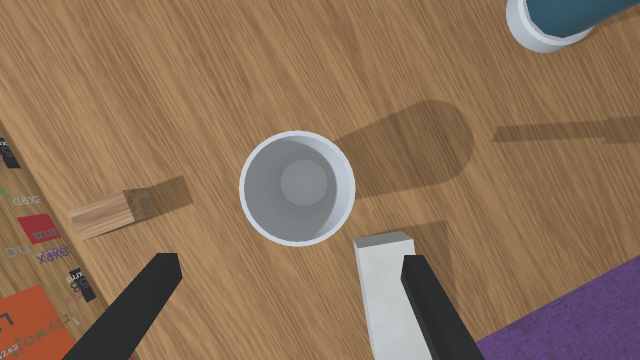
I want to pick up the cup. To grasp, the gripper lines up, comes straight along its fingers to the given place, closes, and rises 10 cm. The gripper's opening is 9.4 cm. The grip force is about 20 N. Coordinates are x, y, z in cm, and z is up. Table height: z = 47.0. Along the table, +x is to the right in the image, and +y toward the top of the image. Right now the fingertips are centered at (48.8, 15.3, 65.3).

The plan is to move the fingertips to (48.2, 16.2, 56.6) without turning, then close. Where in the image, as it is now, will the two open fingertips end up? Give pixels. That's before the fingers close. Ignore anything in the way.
(232, 210) and (356, 212)

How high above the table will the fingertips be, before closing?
9.6 cm

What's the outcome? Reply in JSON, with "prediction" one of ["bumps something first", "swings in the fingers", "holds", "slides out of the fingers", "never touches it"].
{"prediction": "holds"}

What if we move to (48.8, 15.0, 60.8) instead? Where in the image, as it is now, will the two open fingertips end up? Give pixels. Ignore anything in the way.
(220, 242) and (377, 243)

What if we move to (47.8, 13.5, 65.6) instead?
(154, 309) and (381, 311)

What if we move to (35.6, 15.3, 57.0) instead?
(58, 224) and (187, 226)

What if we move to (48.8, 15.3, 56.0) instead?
(242, 221) and (363, 223)

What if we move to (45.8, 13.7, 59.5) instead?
(181, 257) and (327, 258)

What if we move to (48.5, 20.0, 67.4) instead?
(136, 146) and (413, 150)

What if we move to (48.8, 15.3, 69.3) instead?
(103, 316) and (449, 318)

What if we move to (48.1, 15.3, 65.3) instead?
(164, 264) and (385, 266)
